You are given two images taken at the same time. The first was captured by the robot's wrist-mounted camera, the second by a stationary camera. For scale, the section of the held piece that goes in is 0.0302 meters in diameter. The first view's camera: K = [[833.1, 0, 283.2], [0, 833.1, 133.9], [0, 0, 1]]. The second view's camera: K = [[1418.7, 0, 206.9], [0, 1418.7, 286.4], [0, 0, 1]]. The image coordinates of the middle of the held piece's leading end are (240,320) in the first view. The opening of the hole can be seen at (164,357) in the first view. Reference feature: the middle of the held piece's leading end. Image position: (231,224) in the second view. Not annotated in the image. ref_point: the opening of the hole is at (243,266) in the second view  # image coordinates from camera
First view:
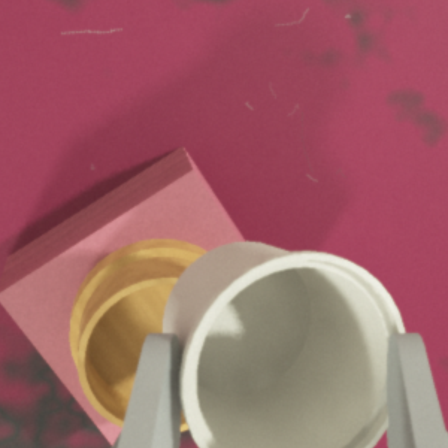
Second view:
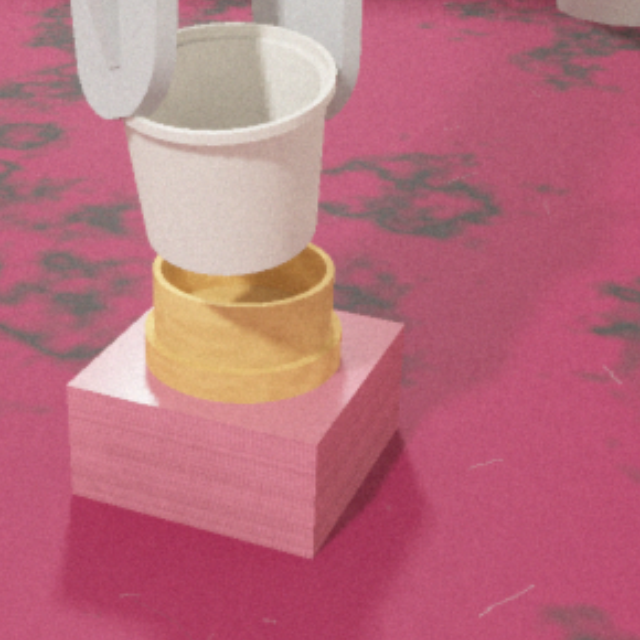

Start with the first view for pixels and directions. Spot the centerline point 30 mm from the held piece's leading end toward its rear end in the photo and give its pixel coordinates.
(300,373)

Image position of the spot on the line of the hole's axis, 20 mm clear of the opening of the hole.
(171,406)

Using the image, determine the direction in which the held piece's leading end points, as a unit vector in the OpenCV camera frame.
[-0.36, -0.07, 0.93]

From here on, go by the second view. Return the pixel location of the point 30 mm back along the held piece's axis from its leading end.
(221,75)

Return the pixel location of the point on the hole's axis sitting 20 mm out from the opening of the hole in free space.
(244,171)

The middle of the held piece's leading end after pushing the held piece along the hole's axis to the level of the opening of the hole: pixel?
(230,313)

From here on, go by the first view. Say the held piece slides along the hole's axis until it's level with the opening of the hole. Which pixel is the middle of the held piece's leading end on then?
(227,285)

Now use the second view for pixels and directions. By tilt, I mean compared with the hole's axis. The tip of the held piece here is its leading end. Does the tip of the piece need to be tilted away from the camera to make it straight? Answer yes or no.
no

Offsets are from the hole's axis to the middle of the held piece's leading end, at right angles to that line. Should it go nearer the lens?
No

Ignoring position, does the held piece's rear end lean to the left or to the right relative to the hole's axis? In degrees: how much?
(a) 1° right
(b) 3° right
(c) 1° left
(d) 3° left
d

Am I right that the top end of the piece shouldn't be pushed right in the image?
No

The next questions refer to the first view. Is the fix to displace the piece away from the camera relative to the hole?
Yes

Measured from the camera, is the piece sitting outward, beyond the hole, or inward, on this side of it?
Inward
